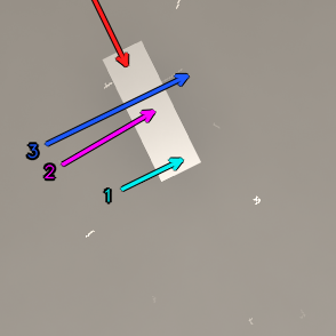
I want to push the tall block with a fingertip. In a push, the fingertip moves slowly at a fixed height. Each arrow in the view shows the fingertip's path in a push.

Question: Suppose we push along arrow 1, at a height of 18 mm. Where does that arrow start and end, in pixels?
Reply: From (122, 188) to (180, 160)

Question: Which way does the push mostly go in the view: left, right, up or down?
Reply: right

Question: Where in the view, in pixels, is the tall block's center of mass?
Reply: (152, 113)

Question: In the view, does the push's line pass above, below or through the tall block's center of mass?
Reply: Below it

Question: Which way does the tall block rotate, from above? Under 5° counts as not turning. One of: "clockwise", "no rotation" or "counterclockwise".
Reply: counterclockwise
